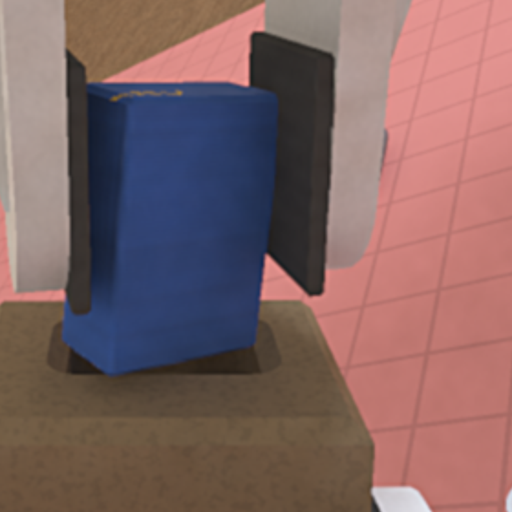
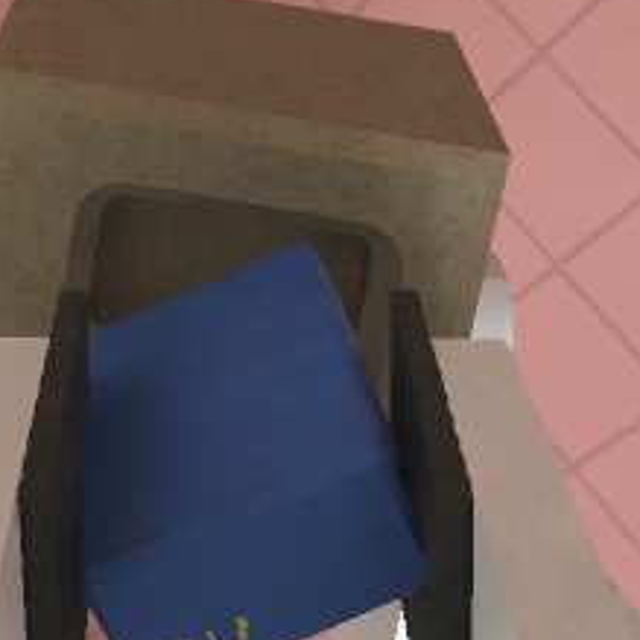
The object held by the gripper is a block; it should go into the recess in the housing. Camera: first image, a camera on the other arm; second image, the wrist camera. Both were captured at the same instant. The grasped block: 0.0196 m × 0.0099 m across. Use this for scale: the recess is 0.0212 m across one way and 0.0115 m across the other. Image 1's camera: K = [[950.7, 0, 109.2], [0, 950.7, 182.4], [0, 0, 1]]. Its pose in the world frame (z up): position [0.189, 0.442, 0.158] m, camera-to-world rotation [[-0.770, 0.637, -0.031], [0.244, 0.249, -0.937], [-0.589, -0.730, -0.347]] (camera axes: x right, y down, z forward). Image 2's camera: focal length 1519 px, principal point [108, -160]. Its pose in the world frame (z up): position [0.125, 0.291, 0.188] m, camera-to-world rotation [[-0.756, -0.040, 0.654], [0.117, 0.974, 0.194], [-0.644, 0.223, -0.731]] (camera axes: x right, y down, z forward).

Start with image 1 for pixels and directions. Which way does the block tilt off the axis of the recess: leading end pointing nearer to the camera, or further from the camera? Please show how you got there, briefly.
Leading end at [159, 346]
20 mm back along its center line: [177, 166]
If it were straight, that would be at [159, 166]
The difference has a component of 1.4 px further from the camera
At about 2.37 px/mm, that's 1.4 / 2.37 = 0.6 mm
Its tail end leans asin(0.6 / 20) = 2° that way, so its leading end points nearer to the camera
Answer: nearer
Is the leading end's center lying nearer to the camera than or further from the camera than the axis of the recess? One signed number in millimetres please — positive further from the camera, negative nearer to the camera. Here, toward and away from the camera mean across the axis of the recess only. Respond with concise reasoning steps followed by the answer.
Image 1: leading end at [159, 346], recess at [162, 343]
Image 2: leading end at [216, 338], recess at [228, 294]
Let g be the gap along the axis, d the offset away from image 1's camera, and s the offset to the right in image 1
s ≈ -0.3 mm
In image 1 it looks -0.4 mm out along the axis: 0.91 g + 0.42 d = -0.4
In image 2 it looks 3.2 mm out along the axis: 0.48 g - 0.86 d + 0.19 s = 3.2
Solving: g = 1.0 mm, d = -3.2 mm
Answer: -3.2
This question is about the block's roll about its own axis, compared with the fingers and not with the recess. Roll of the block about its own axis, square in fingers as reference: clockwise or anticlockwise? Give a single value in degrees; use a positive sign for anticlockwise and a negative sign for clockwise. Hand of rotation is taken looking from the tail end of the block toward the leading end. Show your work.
Across its leading end, its midline runs from [87, 360] to [225, 333]
Square in the fingers, that would run from [75, 346] to [240, 346]
So it's rolled about 23° anticlockwise
Answer: 23
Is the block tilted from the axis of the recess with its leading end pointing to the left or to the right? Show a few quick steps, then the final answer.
Leading end at [159, 346]
20 mm back along its center line: [177, 166]
If it were straight, that would be at [159, 166]
The difference has a component of 17.6 px to the right
At about 9.75 px/mm, that's 17.6 / 9.75 = 1.8 mm
Its tail end leans asin(1.8 / 20) = 5° that way, so its leading end points to the left
Answer: left
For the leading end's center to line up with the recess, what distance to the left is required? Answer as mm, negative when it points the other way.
-0.3
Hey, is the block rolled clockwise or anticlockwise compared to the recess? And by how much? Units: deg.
anticlockwise, 34°
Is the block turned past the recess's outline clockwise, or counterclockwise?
counterclockwise
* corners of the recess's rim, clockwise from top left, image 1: [70, 322], [251, 322], [265, 365], [63, 366]
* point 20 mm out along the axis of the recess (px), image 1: [162, 169]
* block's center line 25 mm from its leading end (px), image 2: [256, 551]
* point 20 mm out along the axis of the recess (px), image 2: [231, 449]
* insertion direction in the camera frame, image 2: [0.07, -0.20, 0.98]
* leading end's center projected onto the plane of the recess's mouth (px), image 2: [216, 331]
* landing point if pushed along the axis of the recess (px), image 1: [159, 355]
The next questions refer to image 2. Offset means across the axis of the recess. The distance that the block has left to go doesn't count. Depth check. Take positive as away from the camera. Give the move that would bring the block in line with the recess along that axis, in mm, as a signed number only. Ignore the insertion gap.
-3.1
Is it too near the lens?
No
